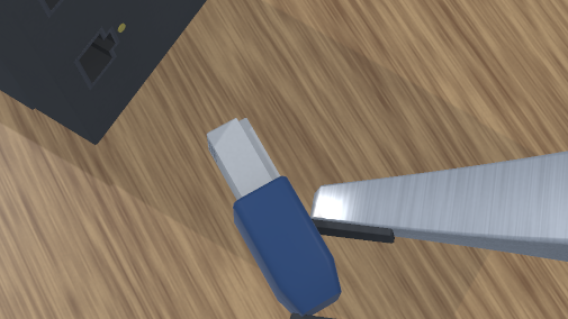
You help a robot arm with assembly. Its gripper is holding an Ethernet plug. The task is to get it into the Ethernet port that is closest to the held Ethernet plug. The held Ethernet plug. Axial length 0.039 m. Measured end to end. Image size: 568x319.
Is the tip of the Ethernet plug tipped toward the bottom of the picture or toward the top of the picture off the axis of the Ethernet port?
Up

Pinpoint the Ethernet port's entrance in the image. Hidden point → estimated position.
(95, 59)

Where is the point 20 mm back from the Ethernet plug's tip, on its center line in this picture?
(271, 219)

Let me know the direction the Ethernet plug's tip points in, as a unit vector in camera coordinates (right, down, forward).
[-0.51, -0.82, 0.26]

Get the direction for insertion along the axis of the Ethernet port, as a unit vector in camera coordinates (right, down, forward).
[-0.86, -0.47, 0.23]

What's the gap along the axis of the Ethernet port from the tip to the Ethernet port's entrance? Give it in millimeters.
31.4 mm

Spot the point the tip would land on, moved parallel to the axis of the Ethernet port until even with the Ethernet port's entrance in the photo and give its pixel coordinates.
(95, 59)
